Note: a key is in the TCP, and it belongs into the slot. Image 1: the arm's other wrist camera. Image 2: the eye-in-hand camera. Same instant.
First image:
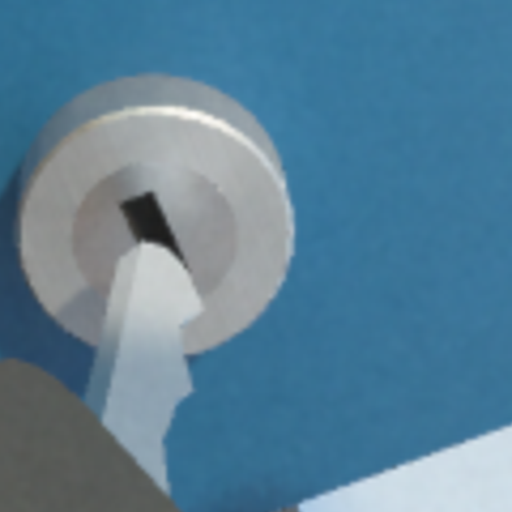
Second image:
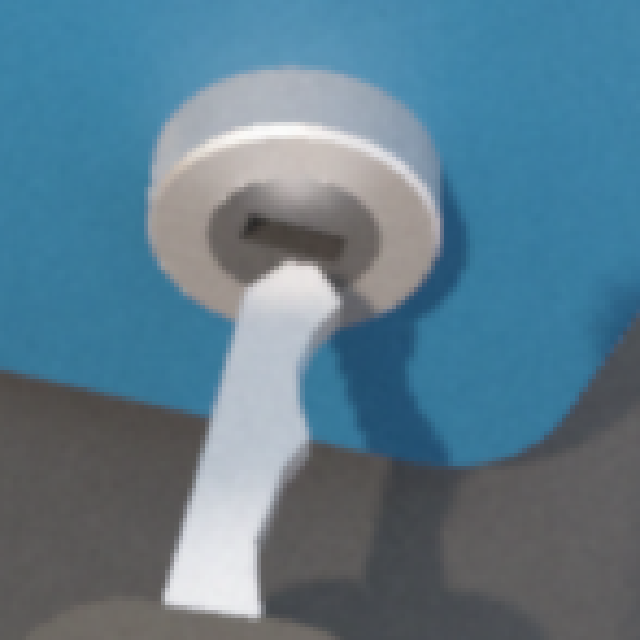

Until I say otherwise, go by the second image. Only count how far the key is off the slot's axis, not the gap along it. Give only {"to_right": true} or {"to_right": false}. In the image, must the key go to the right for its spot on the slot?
{"to_right": false}
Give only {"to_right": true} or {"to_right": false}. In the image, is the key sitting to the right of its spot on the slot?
{"to_right": true}
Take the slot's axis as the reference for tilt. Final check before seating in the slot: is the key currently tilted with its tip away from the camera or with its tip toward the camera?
It is tilted with its tip 2° toward the camera.
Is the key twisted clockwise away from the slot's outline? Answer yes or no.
No
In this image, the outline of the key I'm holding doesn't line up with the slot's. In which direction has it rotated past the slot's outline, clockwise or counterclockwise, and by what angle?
Counterclockwise, 19°.
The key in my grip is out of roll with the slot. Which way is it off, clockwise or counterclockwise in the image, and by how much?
Counterclockwise, by 19°.
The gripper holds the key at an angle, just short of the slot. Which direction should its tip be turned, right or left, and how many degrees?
Left, 9 degrees
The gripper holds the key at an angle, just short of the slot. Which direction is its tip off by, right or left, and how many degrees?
Right, 9 degrees
